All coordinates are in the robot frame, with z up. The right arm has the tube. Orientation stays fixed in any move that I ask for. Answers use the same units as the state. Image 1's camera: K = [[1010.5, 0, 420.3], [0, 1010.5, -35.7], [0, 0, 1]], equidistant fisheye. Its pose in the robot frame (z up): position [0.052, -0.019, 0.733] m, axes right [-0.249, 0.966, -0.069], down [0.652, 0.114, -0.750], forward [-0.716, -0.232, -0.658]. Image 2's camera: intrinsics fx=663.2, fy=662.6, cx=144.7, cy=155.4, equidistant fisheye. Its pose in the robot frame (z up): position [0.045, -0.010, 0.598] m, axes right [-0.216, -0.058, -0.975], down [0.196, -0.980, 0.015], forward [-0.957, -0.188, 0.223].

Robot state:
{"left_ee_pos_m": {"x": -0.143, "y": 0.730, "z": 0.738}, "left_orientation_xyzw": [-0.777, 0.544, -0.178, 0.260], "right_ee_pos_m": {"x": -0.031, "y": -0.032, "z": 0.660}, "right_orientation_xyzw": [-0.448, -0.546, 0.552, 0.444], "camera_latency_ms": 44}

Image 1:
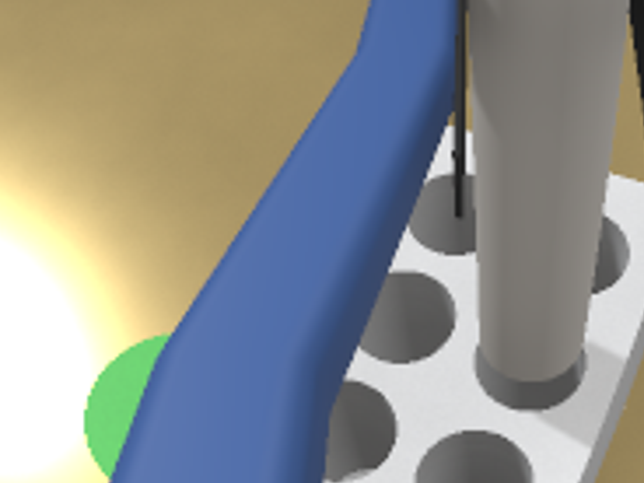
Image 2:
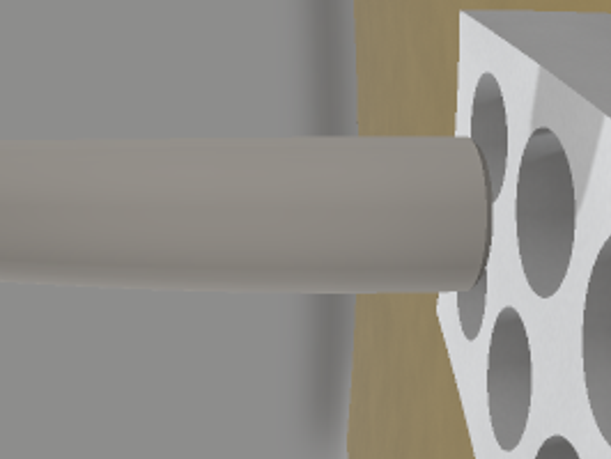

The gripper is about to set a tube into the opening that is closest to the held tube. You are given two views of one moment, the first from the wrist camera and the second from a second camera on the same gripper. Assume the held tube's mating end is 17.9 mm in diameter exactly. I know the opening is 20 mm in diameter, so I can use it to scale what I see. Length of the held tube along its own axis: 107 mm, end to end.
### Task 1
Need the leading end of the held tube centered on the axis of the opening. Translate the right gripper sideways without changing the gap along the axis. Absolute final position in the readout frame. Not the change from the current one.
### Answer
{"x": -0.031, "y": -0.032, "z": 0.660}
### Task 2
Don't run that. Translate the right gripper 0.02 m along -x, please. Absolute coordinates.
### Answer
{"x": -0.051, "y": -0.032, "z": 0.660}
